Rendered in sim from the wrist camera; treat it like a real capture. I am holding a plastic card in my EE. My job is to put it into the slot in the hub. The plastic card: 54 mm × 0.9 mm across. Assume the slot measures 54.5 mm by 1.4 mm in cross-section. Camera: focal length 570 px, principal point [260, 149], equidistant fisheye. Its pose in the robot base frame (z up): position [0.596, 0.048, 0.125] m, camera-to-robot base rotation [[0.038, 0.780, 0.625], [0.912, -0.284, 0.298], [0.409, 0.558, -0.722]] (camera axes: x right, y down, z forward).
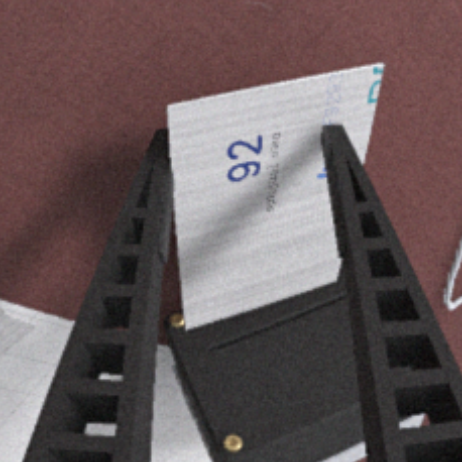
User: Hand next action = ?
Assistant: Tilt the plastic card's rear end 4.9° to the left, pivoting on its tip. Move the plastic card 5.8 mm to the right and 2.3 mm further from the camera. Then slide it straight in.
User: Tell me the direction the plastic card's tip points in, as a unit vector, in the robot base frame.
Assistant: [1.00, -0.07, -0.06]
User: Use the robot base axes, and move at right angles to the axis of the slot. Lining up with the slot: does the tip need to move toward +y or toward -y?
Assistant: +y
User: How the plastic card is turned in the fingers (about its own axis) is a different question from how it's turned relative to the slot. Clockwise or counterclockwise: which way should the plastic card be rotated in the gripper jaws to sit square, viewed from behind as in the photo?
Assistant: Clockwise
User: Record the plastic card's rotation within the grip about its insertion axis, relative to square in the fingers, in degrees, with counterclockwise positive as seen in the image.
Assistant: +21.7°
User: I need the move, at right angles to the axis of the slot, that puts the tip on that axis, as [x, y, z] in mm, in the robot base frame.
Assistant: [0.0, 6.2, 0.2]
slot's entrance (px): [281, 321]
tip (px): [263, 304]
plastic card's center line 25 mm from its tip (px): [268, 256]
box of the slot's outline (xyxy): [210, 293, 347, 349]
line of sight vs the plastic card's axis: 34.6°
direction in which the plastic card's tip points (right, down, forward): [-0.05, 0.77, 0.64]
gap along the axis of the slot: 13.9 mm
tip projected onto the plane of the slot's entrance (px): [265, 327]
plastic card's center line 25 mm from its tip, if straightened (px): [260, 255]
